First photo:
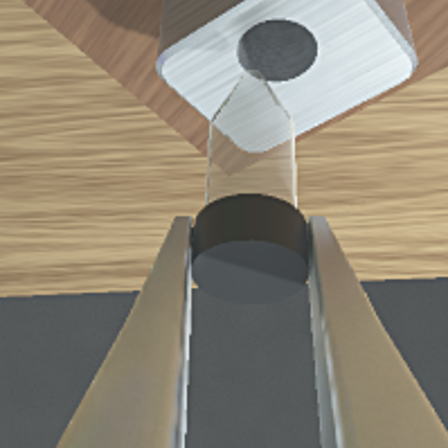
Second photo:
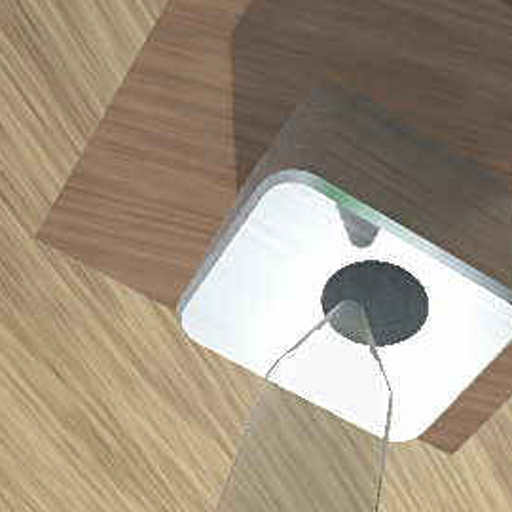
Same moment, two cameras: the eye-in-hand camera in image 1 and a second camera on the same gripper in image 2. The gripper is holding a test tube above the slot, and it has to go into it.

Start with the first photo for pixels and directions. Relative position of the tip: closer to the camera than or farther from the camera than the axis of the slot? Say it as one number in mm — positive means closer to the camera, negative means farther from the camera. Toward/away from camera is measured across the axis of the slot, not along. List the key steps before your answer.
The first photo: tip at (252, 76), slot at (277, 51)
The second photo: tip at (349, 311), slot at (375, 304)
Let g be the gap along the axis, d the offset away from the first photo's camera, and s the offset to the right in the first photo
s ≈ -6.5 mm
In the first photo it looks 5.8 mm out along the axis: 0.65 g + 0.76 d + 0.02 s = 5.8
In the second photo it looks -4.1 mm across the axis (right is positive): -0.86 d + 0.51 s = -4.1
Solving: g = 8.1 mm, d = 0.9 mm
=> -0.9

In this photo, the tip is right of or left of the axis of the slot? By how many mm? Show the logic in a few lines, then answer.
Tip at (252, 76), slot at (277, 51)
Gap along the axis ≈ 8.0 mm
Pushed straight in, it lands at (252, 55)
Its miss has a component of 25.4 px left
Scale that way ≈ 3.91 px/mm
Offset = 25.4 / 3.91 = 6.5 mm
=> 6.5 mm left

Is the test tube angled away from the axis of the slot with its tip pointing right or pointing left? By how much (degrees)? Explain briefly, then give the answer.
Tip at (252, 76)
50 mm back along its center line: (250, 242)
If it were straight, that would be at (256, 239)
The difference has a component of 6.3 px left
At about 4.82 px/mm, that's 6.3 / 4.82 = 1.3 mm
Its rear end leans asin(1.3 / 50) = 1° that way, so its tip points right
=> 1° right

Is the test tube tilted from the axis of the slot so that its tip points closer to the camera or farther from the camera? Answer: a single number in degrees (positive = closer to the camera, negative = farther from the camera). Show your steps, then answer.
If it were straight, the test tube would be seen about 42° from end-on
It's seen about 43° from end-on
Its rear end leans 43 - 42 = 1° farther from the camera, so its tip points closer to the camera
=> 1

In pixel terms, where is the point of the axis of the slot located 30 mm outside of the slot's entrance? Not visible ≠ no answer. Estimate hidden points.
(282, 136)

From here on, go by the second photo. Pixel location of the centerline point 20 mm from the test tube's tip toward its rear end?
(324, 410)

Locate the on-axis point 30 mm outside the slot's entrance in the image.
(350, 452)

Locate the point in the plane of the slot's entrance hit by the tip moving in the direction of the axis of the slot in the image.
(356, 280)

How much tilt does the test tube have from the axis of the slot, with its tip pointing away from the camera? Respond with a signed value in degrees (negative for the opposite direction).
1
